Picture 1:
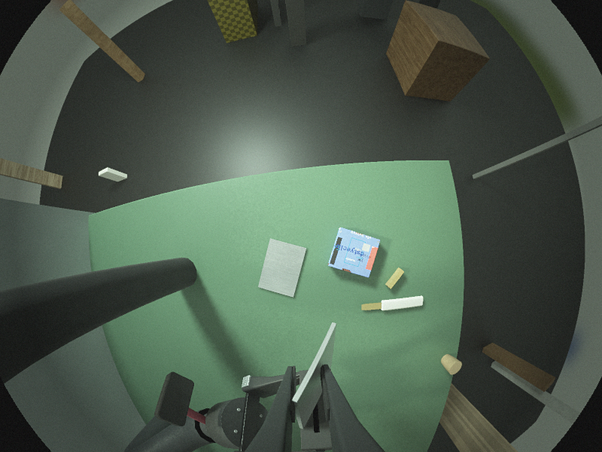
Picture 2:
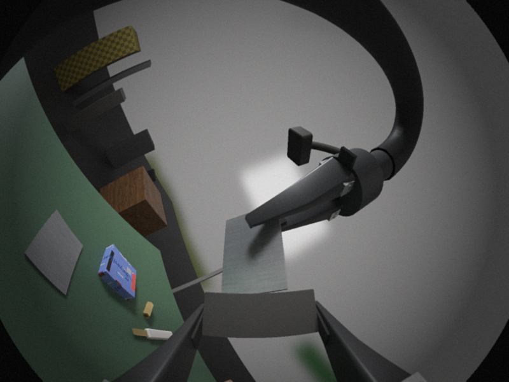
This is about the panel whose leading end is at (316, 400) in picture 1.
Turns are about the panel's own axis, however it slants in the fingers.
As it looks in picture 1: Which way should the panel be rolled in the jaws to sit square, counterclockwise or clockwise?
counterclockwise

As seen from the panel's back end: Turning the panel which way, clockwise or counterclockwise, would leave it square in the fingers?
counterclockwise

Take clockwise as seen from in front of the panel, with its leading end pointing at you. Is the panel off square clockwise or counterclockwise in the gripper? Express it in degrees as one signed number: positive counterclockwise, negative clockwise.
26.5

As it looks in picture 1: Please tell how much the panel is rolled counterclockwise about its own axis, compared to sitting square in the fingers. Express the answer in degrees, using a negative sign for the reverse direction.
-26.5

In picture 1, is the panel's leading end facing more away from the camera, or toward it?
away
